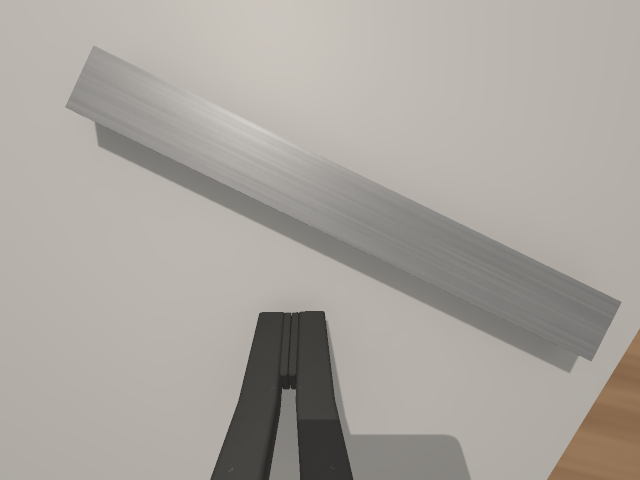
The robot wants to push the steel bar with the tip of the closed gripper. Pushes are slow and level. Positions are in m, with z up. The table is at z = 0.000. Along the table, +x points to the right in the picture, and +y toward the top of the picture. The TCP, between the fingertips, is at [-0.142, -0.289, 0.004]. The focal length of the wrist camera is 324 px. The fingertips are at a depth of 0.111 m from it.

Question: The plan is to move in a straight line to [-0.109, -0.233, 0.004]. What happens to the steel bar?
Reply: It slides, and turns counterclockwise by about 25° (seen from above).

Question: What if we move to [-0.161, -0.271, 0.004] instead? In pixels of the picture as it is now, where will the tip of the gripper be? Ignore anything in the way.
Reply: [235, 265]

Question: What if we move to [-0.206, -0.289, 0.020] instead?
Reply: [69, 334]
